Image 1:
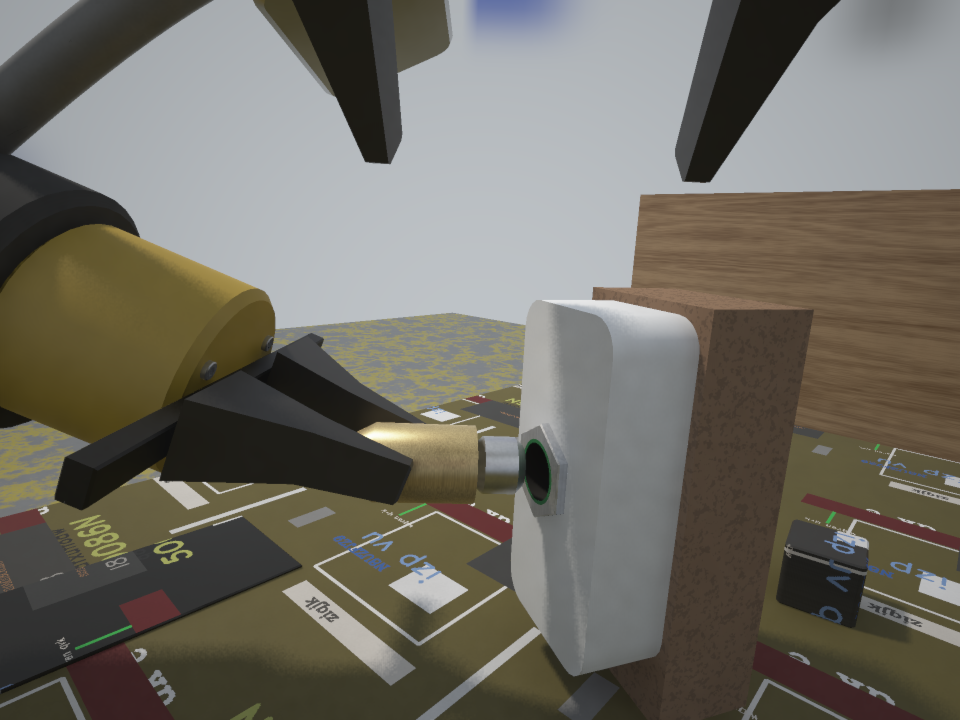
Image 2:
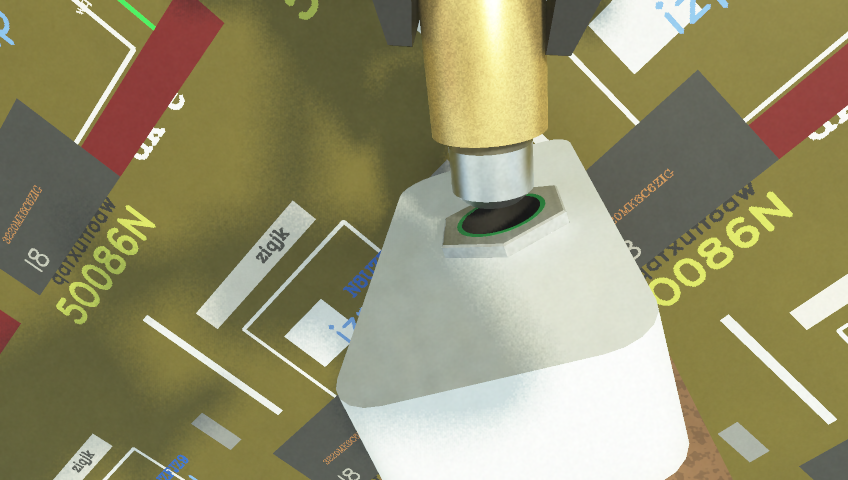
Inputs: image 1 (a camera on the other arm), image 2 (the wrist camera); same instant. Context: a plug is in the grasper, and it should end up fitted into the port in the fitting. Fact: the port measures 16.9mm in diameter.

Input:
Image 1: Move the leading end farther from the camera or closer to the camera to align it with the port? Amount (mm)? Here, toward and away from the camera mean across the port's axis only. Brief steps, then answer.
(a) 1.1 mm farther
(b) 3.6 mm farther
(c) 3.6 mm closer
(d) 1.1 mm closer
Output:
Image 1: leading end at [521, 465], port at [536, 471]
Image 2: leading end at [493, 197], port at [500, 214]
Let g be the gap along the axis, d the offset away from image 1's camera, and s the offset downward in image 1
s ≈ -2.1 mm
In image 1 it looks 4.0 mm out along the axis: 0.91 g + 0.42 d = 4.0
In image 2 it looks -0.3 mm across the axis (right is positive): 0.94 d - 0.35 s = -0.3
Solving: g = 4.9 mm, d = -1.1 mm
Final answer: a

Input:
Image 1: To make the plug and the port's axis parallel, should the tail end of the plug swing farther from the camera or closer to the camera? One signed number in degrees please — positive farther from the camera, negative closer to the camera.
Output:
-12
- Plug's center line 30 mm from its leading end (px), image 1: [417, 462]
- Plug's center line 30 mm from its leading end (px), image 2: [483, 42]
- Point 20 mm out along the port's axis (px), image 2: [470, 124]
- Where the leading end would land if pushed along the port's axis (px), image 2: [500, 218]
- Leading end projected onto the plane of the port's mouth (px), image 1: [537, 464]

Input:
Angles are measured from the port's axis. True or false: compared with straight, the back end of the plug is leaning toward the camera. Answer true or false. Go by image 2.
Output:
true
